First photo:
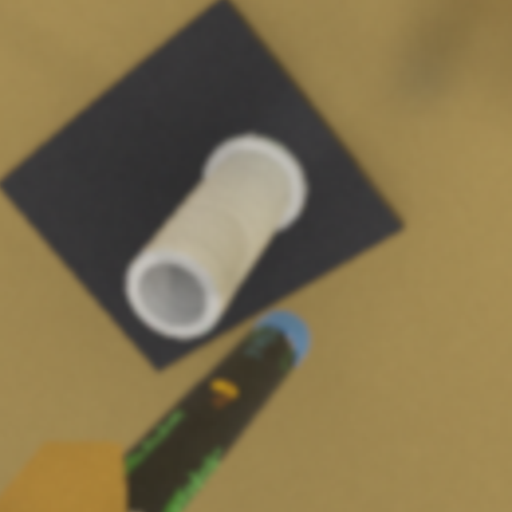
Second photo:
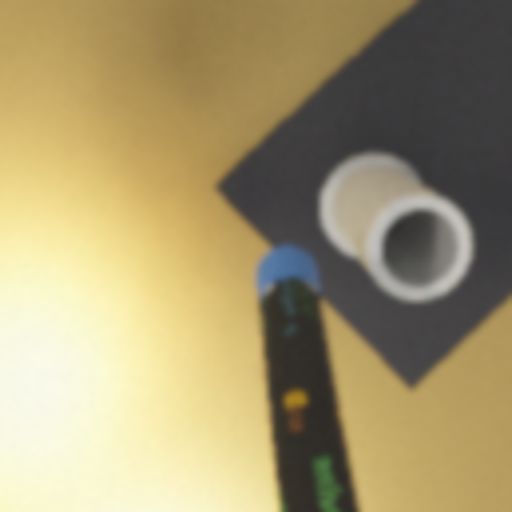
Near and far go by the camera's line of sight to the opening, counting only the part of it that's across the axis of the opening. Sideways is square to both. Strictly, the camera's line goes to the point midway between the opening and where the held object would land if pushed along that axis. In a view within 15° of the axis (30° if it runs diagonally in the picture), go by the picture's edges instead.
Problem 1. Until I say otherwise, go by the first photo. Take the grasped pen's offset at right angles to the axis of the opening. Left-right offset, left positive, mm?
-19.7 mm
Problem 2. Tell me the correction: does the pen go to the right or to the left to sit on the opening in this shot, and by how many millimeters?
To the left, 19.7 millimeters
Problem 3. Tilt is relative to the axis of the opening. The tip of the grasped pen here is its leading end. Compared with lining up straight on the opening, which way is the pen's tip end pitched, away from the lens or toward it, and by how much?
Away from the lens, 16°
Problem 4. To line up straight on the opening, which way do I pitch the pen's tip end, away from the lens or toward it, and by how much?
Toward the lens, 16°
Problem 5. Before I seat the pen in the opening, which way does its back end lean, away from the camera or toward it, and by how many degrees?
Toward the camera, by 16 degrees.
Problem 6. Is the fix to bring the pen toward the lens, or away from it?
Away from the lens, 11.1 mm.
